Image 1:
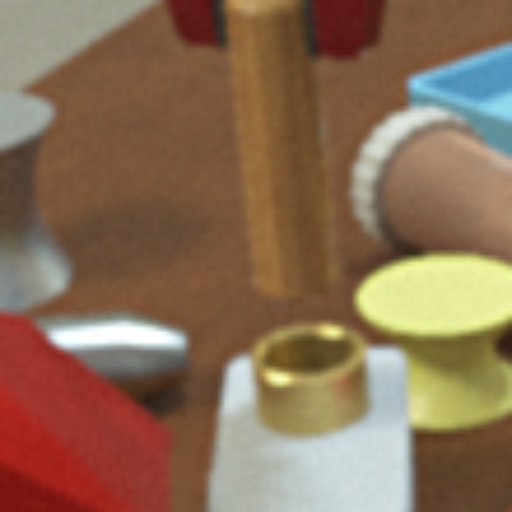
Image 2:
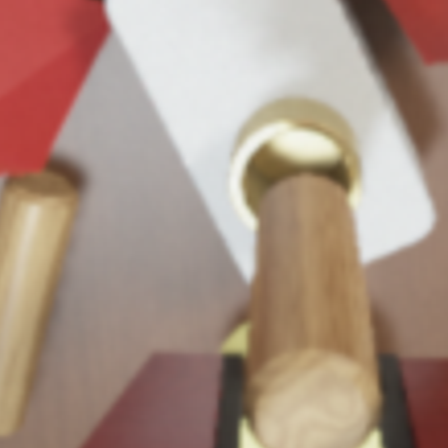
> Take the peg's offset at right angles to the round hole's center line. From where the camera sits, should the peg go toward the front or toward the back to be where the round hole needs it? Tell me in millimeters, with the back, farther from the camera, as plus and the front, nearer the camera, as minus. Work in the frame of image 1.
-1.0 mm

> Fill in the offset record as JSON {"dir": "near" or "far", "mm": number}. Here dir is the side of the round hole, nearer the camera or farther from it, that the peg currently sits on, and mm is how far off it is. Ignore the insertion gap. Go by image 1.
{"dir": "far", "mm": 1.0}
